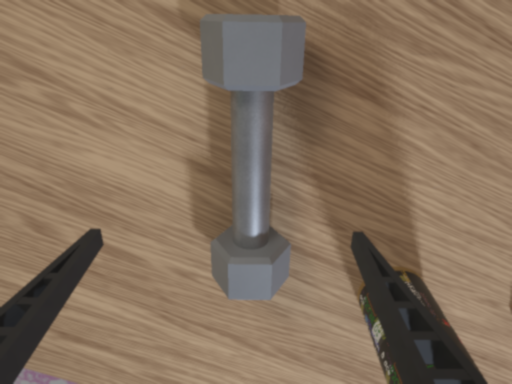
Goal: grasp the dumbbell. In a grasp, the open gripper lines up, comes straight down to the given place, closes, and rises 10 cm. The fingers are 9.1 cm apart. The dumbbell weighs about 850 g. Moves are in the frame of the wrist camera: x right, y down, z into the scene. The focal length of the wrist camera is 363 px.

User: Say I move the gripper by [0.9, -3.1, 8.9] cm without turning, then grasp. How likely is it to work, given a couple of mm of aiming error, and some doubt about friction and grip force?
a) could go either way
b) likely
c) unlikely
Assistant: b

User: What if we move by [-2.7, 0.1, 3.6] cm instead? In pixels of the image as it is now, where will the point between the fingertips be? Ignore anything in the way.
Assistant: [174, 229]

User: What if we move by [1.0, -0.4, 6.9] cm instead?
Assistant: [254, 214]

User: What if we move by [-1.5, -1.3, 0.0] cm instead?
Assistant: [186, 202]

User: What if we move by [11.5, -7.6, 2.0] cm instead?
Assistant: [504, 51]

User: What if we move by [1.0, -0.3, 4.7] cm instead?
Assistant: [254, 219]

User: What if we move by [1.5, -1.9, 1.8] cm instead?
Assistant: [266, 186]

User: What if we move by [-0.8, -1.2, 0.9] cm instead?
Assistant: [209, 205]

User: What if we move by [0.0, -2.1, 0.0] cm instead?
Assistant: [227, 181]
